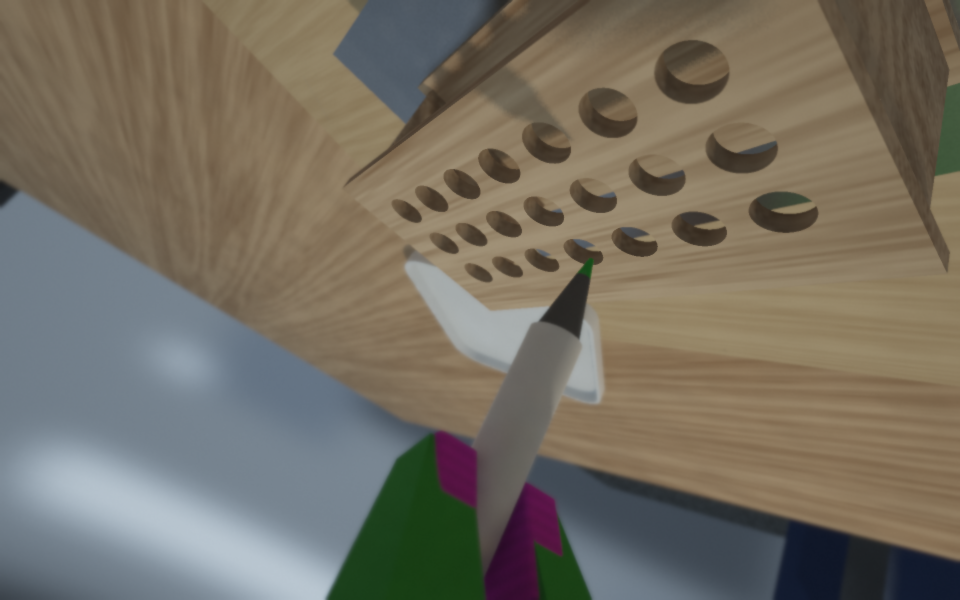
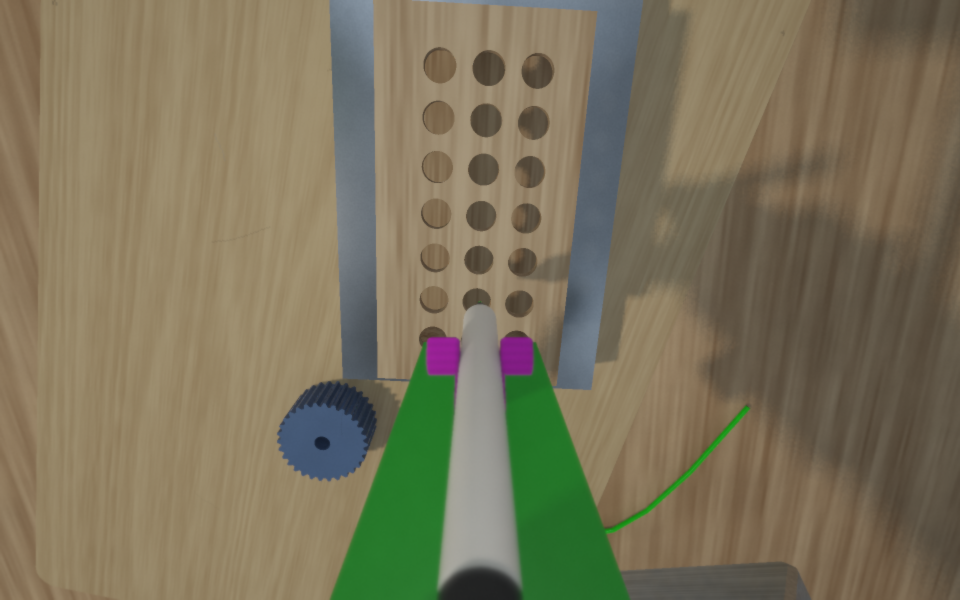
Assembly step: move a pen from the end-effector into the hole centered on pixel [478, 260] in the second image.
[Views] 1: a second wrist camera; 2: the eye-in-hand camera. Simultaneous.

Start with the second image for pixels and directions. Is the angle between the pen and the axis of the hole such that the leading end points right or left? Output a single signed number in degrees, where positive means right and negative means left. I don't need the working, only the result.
0
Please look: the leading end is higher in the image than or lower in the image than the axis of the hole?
Lower
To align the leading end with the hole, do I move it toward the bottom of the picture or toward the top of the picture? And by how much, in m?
Up, 0.0087 m
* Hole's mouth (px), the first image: (592, 196)
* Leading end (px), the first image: (591, 259)
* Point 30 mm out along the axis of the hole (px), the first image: (530, 325)
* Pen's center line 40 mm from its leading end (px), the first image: (484, 492)
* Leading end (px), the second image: (480, 302)
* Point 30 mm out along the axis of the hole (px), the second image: (478, 285)
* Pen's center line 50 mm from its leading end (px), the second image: (480, 379)
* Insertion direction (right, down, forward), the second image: [0.00, -0.30, 0.95]
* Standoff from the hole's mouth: 0.0177 m
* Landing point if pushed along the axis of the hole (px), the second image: (480, 286)
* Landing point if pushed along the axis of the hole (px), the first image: (627, 181)
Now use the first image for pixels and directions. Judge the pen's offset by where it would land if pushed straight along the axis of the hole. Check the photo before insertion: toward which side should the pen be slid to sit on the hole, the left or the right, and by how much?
The left, 4.5 mm
